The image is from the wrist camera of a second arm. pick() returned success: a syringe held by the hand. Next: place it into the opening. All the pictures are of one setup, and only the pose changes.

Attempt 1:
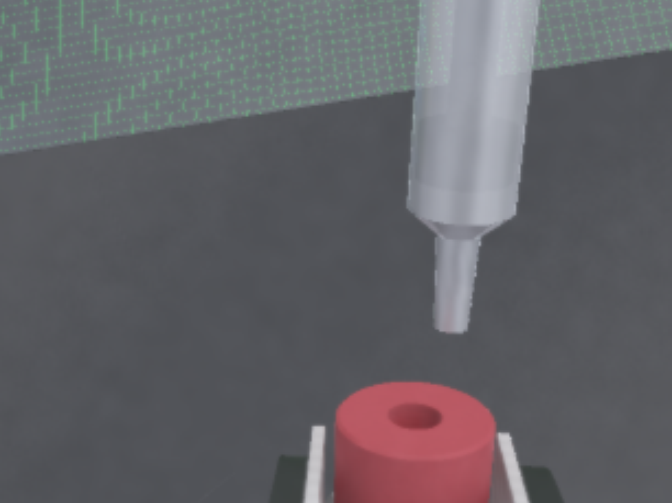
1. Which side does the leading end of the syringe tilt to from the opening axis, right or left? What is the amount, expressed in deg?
1° left

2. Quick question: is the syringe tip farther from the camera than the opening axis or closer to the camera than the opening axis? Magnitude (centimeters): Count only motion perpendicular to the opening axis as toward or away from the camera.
1.1 cm farther

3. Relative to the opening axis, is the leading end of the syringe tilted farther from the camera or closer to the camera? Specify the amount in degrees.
1° farther

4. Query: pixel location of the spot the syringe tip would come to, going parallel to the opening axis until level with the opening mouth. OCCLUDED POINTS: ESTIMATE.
[447, 373]

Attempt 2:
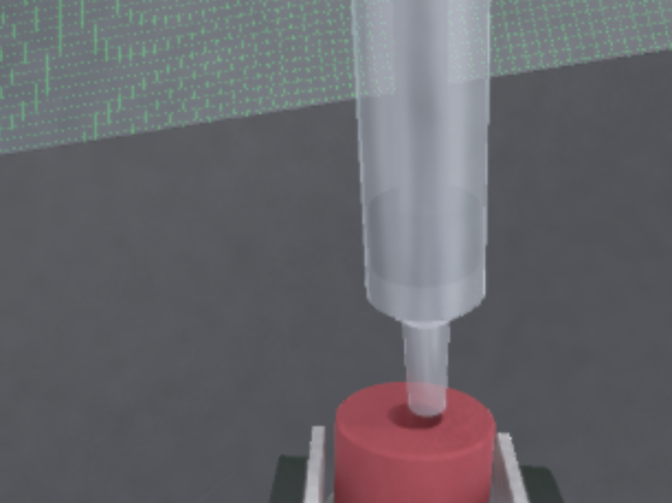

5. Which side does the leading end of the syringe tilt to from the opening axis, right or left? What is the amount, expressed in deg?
4° right

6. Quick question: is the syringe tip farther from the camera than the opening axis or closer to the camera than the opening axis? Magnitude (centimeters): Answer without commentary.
0.1 cm closer

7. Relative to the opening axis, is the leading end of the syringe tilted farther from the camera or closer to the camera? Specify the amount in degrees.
9° farther

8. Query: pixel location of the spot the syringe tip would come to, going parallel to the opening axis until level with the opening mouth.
[426, 419]
